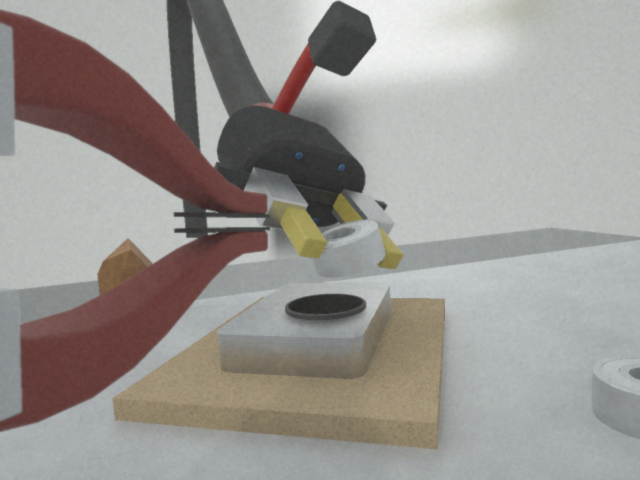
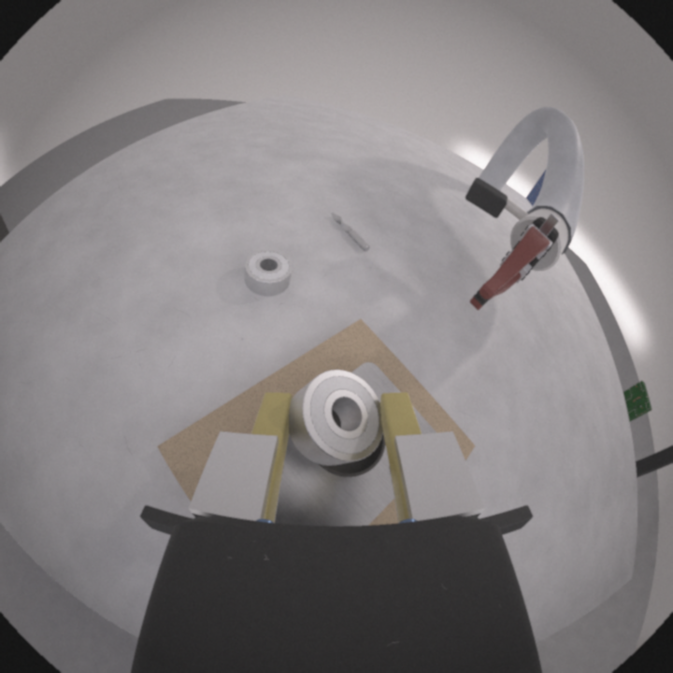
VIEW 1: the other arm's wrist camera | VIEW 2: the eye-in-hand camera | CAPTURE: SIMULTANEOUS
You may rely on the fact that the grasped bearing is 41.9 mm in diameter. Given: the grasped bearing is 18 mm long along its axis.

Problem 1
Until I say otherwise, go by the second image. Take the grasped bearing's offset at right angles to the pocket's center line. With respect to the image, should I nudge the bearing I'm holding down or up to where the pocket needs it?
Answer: down

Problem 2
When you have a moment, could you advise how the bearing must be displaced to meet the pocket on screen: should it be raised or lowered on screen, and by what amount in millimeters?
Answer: Lowered, 1.8 mm

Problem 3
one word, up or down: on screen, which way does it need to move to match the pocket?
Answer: down

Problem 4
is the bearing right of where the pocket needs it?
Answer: no

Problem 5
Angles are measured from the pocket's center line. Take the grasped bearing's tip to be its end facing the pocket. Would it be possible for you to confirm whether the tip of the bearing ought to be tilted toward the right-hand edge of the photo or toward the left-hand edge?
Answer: It ought to be tilted toward the right-hand edge.

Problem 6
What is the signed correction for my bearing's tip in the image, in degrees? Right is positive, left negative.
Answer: 16°
